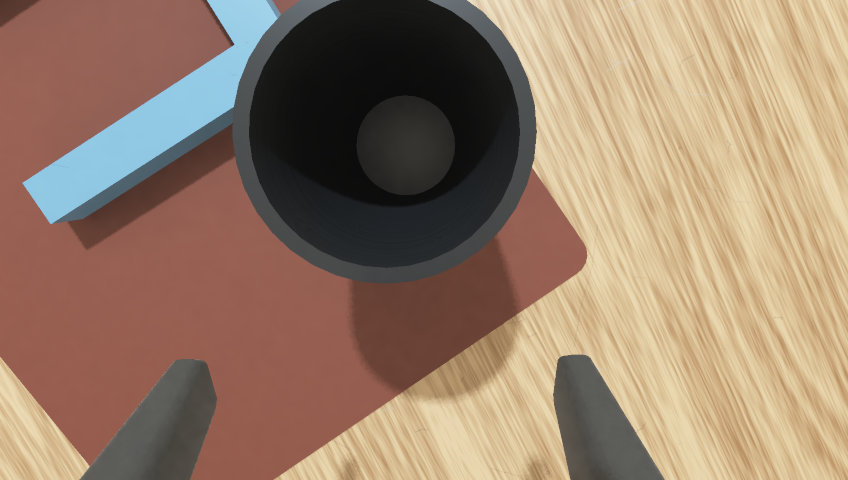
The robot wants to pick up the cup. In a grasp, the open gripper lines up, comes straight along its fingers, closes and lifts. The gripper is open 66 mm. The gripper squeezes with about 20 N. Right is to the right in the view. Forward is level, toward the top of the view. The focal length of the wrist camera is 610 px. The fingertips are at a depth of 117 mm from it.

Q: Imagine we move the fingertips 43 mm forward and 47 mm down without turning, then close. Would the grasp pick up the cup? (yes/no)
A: yes
